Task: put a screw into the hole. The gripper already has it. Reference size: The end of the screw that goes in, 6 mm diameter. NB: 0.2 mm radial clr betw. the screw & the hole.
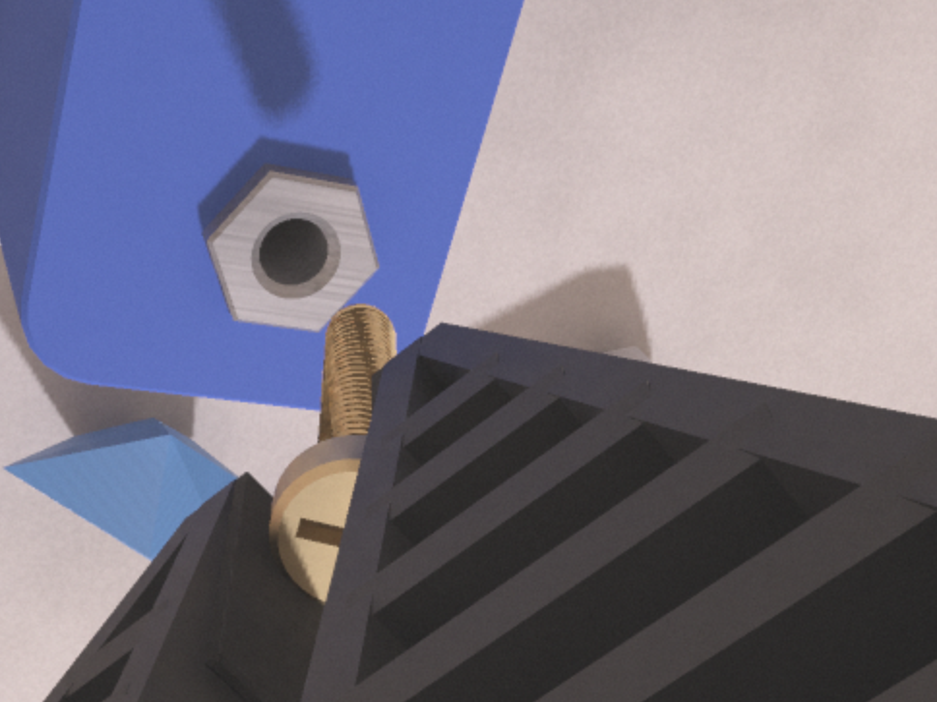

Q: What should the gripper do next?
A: Tilt the screw's rear end 17° to the right and 3° toward the bottom of the picture, pivoting on its tip. Shift the screw 3 mm to the left and 3 mm toward the top of the picture. Then slide it straight in.
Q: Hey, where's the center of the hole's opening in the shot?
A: (296, 256)
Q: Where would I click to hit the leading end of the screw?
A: (360, 335)
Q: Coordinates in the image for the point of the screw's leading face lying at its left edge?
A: (326, 336)
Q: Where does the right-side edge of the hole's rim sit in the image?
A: (330, 251)
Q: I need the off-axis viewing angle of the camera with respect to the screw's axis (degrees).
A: 22°
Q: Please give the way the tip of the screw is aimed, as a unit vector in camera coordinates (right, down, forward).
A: [-0.02, -0.48, 0.87]
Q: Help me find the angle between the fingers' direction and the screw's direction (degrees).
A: 0°
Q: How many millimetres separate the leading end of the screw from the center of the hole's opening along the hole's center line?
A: 11 mm
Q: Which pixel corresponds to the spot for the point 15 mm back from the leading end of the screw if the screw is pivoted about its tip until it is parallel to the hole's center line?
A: (415, 416)
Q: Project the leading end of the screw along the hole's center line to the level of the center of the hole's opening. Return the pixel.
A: (325, 282)
